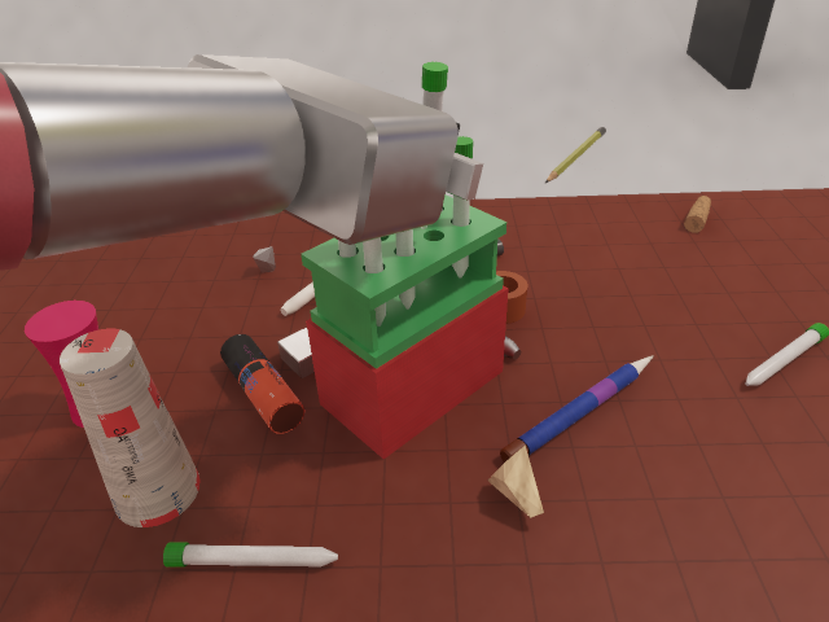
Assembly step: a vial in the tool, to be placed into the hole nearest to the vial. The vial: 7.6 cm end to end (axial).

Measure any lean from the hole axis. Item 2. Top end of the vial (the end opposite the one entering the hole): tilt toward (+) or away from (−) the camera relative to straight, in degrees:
3°
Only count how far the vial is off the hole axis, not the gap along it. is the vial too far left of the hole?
yes
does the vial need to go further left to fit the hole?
no
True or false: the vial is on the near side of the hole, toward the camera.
True
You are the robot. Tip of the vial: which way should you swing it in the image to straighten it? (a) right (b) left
a
